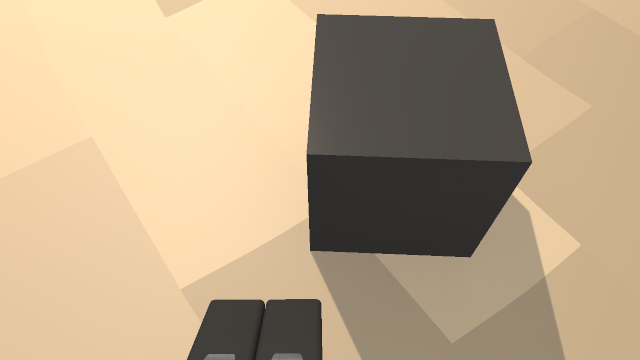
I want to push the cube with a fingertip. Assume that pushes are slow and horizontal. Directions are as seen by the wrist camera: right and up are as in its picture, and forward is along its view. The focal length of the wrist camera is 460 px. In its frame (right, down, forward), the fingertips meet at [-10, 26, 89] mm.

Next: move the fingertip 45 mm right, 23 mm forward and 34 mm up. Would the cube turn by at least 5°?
Yes

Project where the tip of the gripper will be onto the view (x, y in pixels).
[463, 146]
